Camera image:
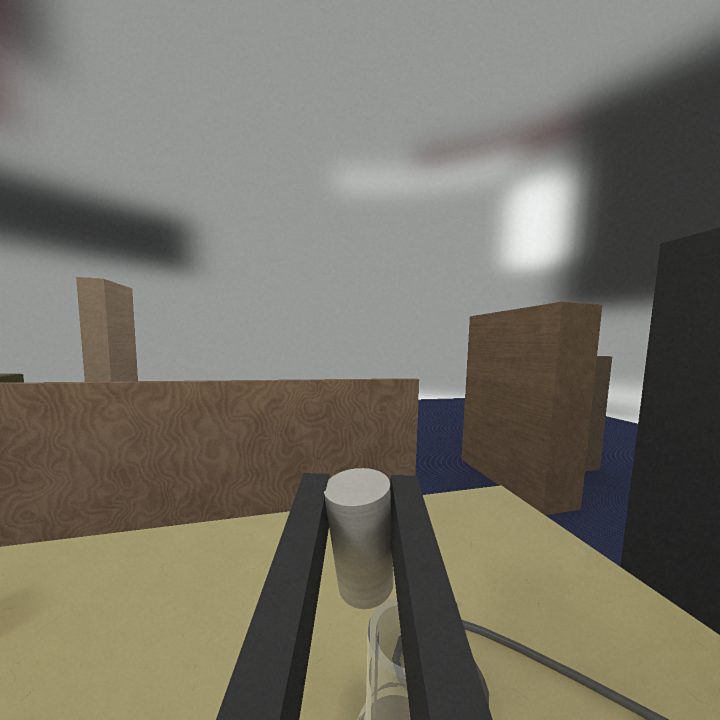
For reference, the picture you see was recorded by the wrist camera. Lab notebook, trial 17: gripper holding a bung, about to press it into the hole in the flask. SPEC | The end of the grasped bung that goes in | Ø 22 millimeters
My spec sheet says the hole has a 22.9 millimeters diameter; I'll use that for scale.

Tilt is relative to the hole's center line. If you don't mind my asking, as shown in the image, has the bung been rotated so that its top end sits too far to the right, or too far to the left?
Its top end sits 6° too far to the left.
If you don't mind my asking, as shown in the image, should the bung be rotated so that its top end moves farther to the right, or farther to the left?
Its top end should move 6° farther to the right.
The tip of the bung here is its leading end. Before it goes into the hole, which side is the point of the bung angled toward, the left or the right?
It's angled toward the right.
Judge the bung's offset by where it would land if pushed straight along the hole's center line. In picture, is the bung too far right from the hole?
No
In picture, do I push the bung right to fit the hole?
Yes
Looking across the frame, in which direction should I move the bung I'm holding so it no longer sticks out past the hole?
To the right.
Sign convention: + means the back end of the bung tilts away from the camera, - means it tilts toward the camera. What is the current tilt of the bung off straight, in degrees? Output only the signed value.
-3
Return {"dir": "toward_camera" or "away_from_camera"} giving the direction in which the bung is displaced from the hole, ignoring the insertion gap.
{"dir": "toward_camera"}
